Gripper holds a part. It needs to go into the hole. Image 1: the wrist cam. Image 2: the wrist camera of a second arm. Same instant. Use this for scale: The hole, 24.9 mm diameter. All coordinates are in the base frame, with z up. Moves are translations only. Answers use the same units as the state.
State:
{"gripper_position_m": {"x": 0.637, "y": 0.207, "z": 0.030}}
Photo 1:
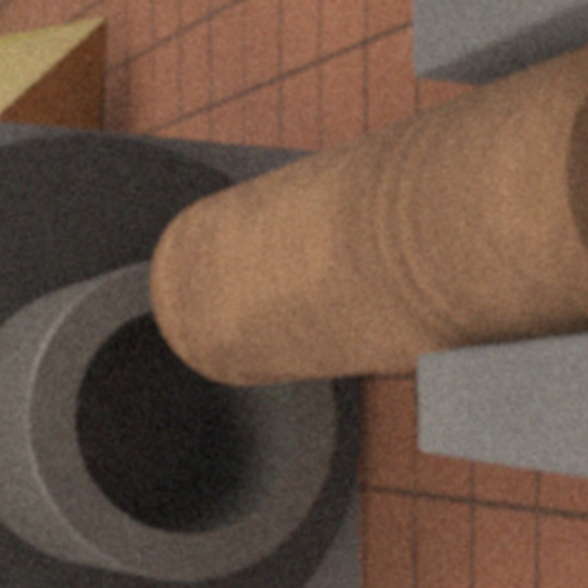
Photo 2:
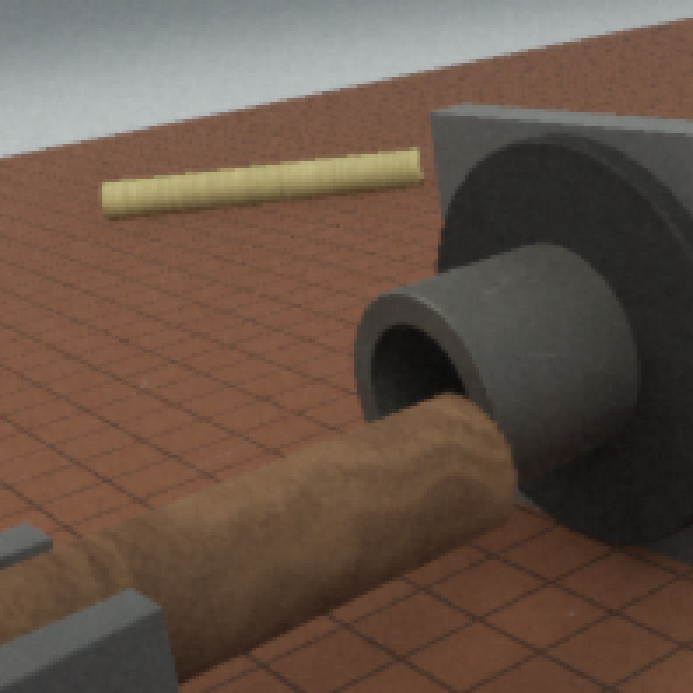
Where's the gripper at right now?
{"x": 0.637, "y": 0.207, "z": 0.030}
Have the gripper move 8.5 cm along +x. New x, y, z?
{"x": 0.722, "y": 0.207, "z": 0.030}
